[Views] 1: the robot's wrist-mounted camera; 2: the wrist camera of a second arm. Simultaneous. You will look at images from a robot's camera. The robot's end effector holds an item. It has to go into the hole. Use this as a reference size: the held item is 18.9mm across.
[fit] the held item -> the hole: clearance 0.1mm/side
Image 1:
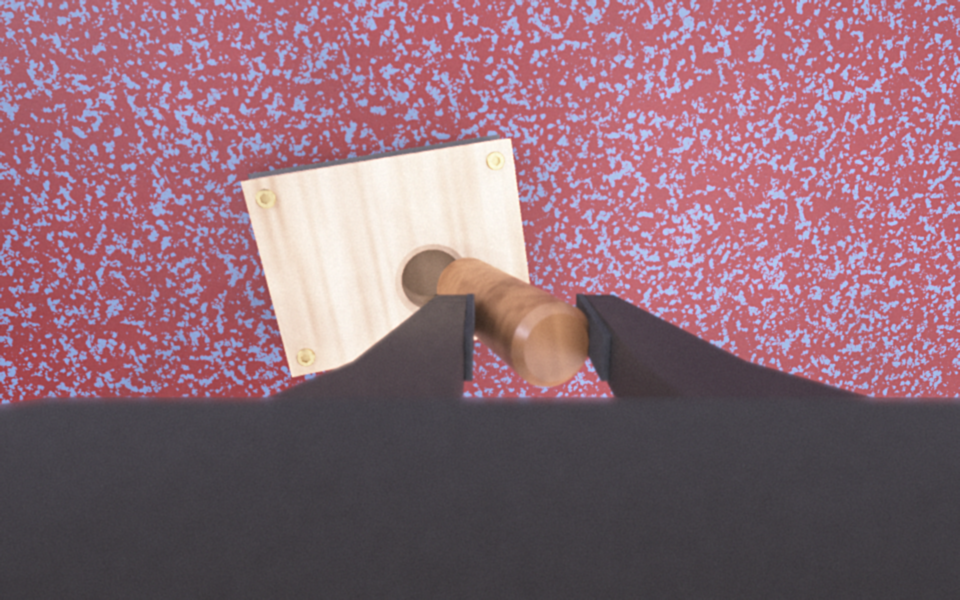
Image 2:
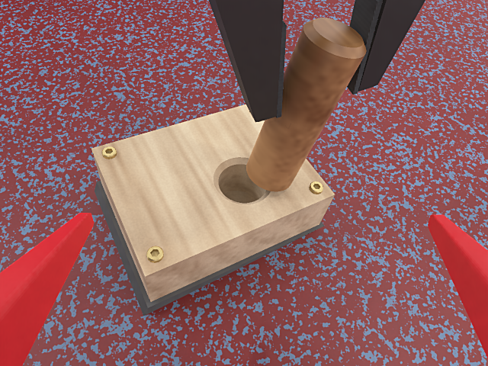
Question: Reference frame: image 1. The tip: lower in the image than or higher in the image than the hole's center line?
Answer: lower
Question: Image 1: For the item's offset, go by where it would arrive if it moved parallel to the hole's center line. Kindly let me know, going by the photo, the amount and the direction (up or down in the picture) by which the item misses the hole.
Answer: Down, 2 mm
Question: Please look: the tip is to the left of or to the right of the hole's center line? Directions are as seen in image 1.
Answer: right
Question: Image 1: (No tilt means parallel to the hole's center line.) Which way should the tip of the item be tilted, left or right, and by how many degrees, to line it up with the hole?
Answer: Right, 10 degrees
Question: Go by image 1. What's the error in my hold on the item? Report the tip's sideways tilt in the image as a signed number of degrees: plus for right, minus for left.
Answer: -10°
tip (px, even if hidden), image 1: [465, 286]
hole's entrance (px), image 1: [433, 281]
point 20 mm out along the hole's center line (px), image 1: [440, 297]
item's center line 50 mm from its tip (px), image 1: [534, 333]
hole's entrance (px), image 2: [243, 179]
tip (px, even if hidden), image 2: [268, 175]
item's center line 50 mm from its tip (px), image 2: [321, 65]
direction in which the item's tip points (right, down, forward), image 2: [-0.27, 0.64, 0.72]
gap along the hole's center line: 1 mm
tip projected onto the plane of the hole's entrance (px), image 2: [267, 178]
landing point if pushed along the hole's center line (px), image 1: [464, 285]
